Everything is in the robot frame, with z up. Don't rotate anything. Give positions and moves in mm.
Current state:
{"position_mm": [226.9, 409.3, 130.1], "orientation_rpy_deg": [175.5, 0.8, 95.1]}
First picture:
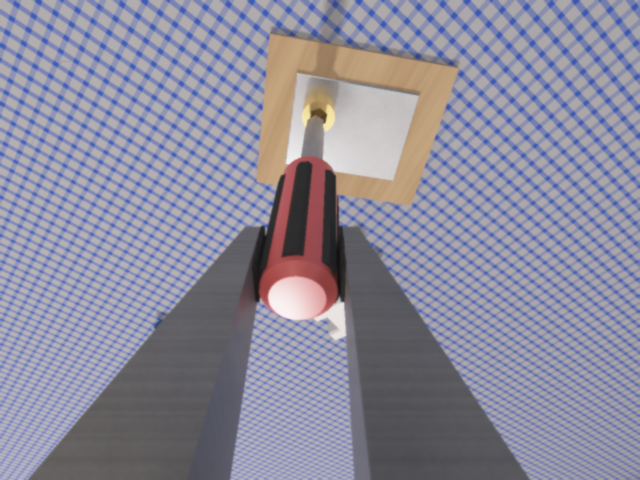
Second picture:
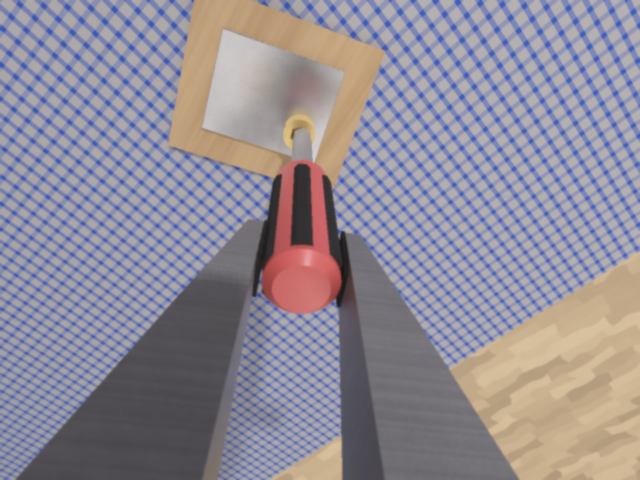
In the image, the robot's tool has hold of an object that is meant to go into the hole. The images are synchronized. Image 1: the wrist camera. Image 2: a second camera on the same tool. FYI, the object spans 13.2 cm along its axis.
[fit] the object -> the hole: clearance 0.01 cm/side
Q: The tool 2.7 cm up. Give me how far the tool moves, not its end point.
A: [0.0, 0.0, 27.0]

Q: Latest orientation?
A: [175.5, 0.8, 95.1]
